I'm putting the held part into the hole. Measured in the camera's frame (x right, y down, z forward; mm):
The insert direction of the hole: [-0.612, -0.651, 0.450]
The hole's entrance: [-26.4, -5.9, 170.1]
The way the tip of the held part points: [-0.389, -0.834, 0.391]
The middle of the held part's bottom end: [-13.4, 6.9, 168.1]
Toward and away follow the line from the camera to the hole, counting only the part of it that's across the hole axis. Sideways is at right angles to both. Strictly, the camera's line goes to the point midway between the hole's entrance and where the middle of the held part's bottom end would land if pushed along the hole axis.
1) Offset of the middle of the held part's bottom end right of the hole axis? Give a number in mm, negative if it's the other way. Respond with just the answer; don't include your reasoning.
1
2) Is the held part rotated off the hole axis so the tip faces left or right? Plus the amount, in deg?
Right, 16°
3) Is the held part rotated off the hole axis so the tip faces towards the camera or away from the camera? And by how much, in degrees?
Towards, 4°
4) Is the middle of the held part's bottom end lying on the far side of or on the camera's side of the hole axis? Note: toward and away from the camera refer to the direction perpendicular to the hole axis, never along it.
Far side
